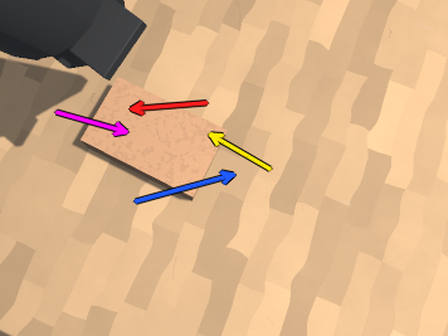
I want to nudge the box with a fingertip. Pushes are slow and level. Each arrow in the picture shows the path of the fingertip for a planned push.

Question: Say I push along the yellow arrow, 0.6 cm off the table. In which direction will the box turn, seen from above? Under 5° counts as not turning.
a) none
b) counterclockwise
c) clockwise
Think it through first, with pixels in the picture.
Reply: The push goes from (269, 168) to (211, 134).
In the picture, it goes mostly left.
The center of mass is at (155, 139).
The push's line passes above the center of mass.
Pushing left, above the center of mass, turns it counterclockwise.
Answer: b
